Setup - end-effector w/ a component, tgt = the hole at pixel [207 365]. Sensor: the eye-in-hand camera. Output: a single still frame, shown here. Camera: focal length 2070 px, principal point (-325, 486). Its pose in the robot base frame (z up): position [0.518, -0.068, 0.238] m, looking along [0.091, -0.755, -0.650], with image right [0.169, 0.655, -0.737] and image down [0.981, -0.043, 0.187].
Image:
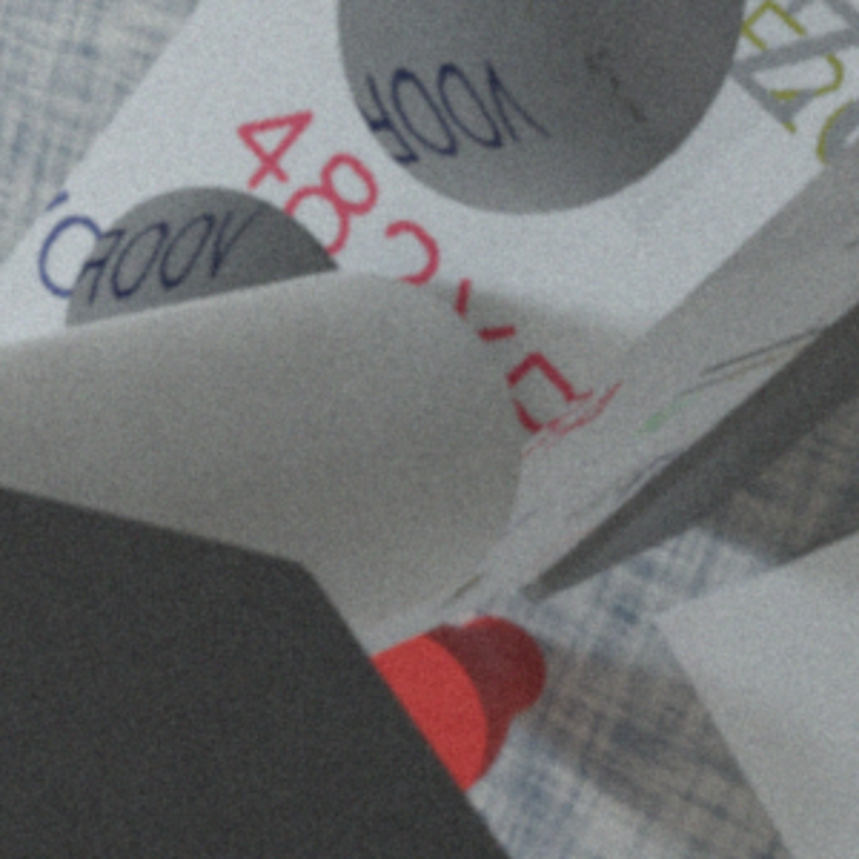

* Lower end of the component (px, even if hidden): (360, 440)
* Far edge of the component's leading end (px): (233, 474)
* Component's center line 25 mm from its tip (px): (171, 501)
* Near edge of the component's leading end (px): (502, 402)
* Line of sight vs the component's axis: 31 degrees
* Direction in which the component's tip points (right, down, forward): [0.73, -0.18, 0.66]
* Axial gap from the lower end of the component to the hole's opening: 2.0 mm

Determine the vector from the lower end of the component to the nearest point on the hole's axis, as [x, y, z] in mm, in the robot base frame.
[-6.7, -13.9, 0.0]

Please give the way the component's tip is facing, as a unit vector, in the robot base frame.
[0.01, -0.01, -1.00]

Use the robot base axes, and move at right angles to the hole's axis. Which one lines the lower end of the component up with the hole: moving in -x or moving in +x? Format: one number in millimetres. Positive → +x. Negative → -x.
-6.7

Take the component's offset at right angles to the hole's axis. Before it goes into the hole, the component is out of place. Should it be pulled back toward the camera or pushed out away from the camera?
Pushed out

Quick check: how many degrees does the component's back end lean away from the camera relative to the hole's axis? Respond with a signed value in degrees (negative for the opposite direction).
-1

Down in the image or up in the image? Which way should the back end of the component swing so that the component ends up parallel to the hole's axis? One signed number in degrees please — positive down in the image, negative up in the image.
0

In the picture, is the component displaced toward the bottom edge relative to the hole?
Yes
